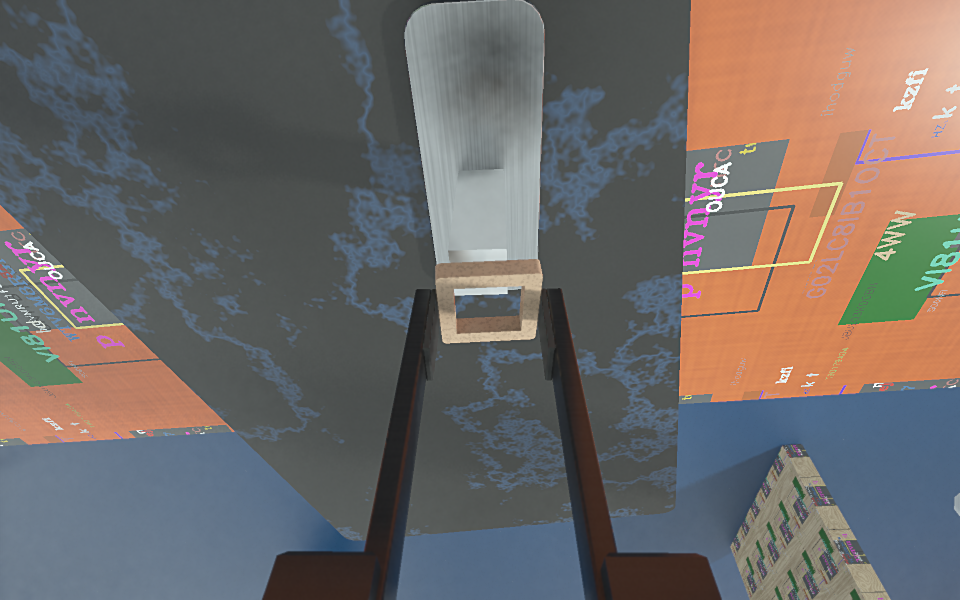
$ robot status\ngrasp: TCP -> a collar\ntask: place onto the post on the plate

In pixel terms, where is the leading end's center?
(487, 295)
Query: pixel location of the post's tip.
(478, 273)
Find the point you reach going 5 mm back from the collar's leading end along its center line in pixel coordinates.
(488, 309)
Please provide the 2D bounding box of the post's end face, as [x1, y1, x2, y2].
[448, 248, 507, 295]
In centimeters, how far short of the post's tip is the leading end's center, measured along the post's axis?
1.18 cm
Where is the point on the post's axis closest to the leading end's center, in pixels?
(477, 298)
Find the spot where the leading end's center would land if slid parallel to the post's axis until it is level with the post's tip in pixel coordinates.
(488, 270)
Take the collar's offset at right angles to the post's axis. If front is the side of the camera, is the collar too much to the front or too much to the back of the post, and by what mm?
Too much to the front, 1.2 mm.
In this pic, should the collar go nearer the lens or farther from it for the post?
Farther
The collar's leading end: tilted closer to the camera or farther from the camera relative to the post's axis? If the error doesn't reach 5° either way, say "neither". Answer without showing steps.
closer
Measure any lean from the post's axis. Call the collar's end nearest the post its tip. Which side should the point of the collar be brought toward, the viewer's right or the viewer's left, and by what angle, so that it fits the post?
The viewer's right, 4°
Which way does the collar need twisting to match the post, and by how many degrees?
Counterclockwise, 2°
